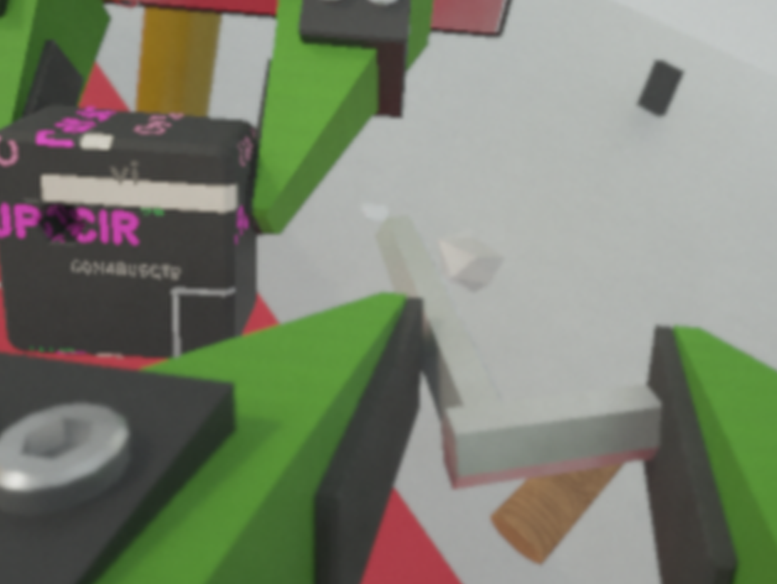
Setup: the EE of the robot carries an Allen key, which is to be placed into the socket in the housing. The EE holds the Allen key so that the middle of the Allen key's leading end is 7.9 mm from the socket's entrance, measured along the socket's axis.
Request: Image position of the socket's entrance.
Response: (60, 224)
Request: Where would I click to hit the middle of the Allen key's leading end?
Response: (397, 233)
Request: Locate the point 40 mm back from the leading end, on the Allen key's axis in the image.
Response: (482, 434)
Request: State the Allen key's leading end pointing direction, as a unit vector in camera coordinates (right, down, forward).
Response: [-0.26, -0.32, 0.91]
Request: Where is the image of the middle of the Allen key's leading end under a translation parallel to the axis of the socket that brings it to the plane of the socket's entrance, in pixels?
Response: (398, 211)
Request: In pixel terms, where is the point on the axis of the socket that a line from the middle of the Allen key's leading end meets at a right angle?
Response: (30, 247)
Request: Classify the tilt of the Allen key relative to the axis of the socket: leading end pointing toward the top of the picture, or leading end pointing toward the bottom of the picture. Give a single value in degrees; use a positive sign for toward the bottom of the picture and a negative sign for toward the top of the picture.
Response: -1
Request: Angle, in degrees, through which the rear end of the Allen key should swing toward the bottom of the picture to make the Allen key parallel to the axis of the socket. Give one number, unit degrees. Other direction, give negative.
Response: -1
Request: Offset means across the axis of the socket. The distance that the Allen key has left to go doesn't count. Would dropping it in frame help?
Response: Yes
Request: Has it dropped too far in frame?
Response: No
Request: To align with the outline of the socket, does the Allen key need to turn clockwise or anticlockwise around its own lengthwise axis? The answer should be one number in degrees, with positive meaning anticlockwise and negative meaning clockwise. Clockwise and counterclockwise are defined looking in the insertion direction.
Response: -2
